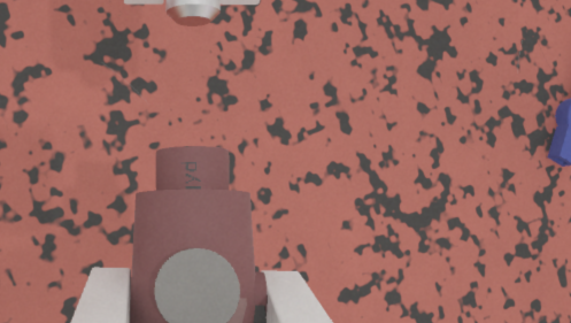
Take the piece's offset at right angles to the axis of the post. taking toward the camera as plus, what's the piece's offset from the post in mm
-5 mm
